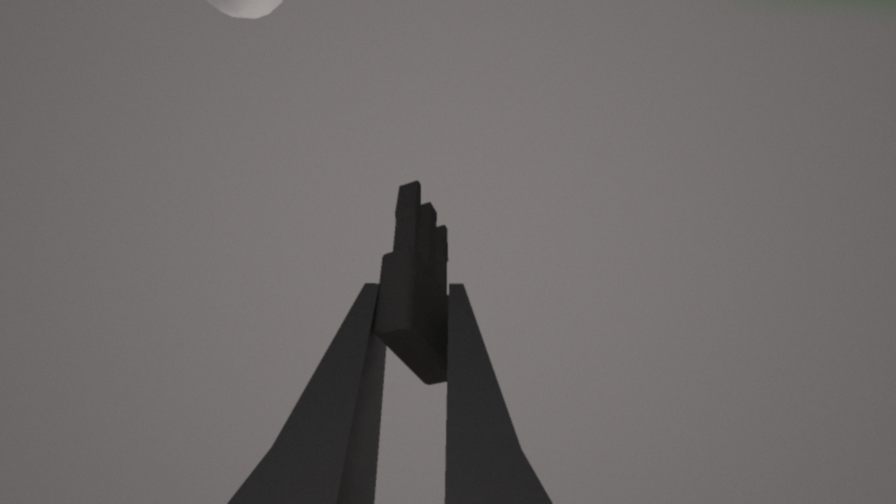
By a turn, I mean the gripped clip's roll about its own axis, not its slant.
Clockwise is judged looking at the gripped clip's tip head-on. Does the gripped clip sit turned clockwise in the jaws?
yes

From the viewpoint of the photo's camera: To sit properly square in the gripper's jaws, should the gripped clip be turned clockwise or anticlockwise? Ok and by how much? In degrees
clockwise, 22°

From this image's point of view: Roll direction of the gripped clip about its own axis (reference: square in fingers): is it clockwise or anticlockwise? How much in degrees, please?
anticlockwise, 22°
